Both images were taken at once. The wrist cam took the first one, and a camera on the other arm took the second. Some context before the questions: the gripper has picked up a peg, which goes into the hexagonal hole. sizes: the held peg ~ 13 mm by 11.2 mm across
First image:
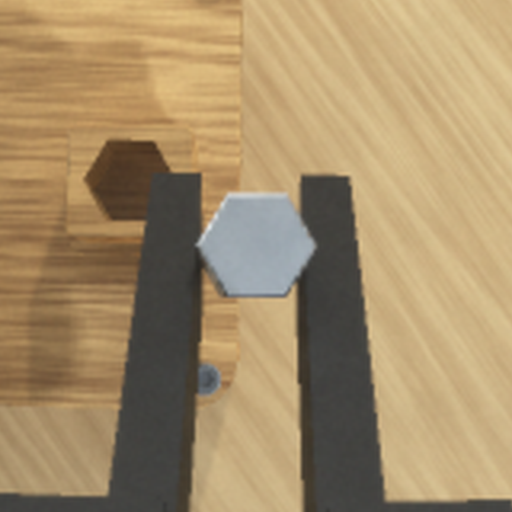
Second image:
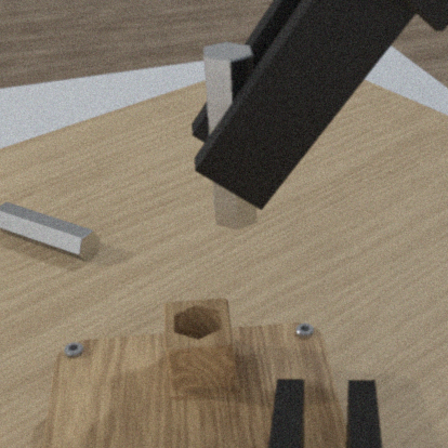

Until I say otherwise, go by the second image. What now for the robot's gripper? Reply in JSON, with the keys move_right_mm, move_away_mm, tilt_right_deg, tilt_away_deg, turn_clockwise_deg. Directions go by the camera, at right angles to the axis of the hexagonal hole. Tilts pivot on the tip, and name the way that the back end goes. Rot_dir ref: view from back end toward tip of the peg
{"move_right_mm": -13.1, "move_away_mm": -18.6, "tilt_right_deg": -1, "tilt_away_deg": -2, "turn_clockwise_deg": 0}
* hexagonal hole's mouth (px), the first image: [129, 180]
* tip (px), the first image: [243, 258]
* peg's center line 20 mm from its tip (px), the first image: [248, 253]
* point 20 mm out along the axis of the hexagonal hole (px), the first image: [116, 165]
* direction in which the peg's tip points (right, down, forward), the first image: [-0.02, 0.08, 1.00]
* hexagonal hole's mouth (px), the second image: [197, 321]
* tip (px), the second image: [235, 218]
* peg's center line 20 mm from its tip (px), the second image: [232, 149]
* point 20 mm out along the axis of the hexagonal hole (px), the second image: [190, 262]
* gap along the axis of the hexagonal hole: 20.5 mm
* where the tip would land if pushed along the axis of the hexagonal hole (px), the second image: [239, 278]
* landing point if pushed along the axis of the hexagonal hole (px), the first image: [243, 264]
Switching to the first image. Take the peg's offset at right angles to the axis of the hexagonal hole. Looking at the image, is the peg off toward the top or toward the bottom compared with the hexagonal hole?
It's off toward the bottom of the image.
